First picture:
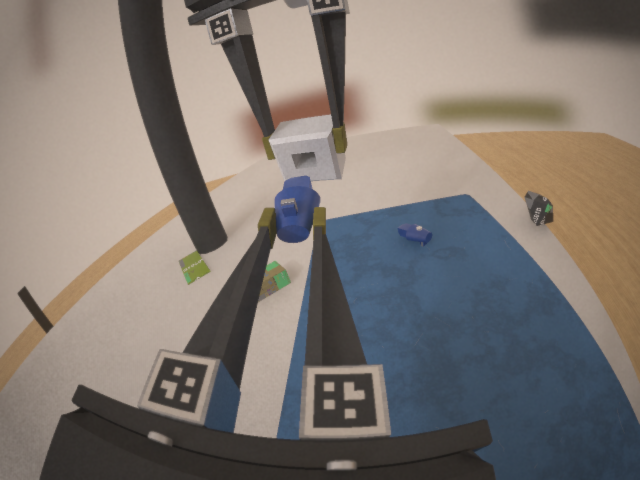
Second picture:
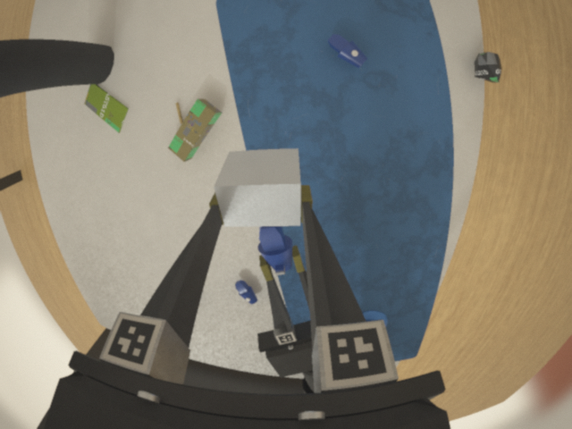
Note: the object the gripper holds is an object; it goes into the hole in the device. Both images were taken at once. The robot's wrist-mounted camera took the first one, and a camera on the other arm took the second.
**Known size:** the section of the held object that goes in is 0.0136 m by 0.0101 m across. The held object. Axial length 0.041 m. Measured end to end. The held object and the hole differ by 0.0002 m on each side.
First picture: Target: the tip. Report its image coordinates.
(299, 181)

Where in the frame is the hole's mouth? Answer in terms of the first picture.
(304, 160)

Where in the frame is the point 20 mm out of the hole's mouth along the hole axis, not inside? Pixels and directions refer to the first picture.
(296, 181)

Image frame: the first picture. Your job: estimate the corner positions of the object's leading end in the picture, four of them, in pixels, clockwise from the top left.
(291, 177), (306, 175), (308, 184), (293, 186)

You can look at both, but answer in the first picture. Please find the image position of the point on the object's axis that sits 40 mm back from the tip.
(293, 232)

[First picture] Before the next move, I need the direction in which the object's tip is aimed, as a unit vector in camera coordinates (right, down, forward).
[0.02, -0.72, 0.69]

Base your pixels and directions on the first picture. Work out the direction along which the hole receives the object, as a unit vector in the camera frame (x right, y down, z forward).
[0.17, -0.76, 0.62]

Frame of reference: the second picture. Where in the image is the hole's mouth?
(264, 208)

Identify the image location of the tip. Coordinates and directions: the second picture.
(267, 224)

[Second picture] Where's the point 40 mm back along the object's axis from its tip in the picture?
(282, 265)

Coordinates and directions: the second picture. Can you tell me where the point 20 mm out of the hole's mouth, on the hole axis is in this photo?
(268, 233)

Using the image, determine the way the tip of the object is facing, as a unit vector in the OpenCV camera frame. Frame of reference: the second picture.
[-0.21, -0.75, -0.63]

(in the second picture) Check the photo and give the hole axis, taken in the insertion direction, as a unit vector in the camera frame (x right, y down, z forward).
[-0.04, -0.74, -0.67]

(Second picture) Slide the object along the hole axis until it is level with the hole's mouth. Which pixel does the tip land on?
(265, 204)

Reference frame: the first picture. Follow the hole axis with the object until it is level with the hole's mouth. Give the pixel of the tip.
(305, 165)

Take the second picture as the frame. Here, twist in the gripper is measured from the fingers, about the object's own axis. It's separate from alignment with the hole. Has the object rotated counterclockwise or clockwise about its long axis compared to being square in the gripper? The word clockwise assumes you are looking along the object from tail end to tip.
Counterclockwise

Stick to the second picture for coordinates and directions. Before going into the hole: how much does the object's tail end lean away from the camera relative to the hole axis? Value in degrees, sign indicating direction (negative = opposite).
-4

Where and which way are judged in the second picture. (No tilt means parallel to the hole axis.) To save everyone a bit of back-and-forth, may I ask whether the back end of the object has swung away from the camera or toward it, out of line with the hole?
Toward

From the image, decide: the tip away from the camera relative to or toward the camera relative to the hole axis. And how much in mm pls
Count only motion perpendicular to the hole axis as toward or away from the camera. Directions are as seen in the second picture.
Away, 3 mm

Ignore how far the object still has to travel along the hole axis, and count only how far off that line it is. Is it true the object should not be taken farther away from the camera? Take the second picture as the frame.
Yes

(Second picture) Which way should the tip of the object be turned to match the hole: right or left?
Right

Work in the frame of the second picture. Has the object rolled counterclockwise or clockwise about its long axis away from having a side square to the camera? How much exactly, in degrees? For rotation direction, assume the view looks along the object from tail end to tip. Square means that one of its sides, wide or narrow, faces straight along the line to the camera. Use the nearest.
Counterclockwise, 15°

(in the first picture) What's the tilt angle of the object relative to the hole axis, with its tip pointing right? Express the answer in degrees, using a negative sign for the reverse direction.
-7
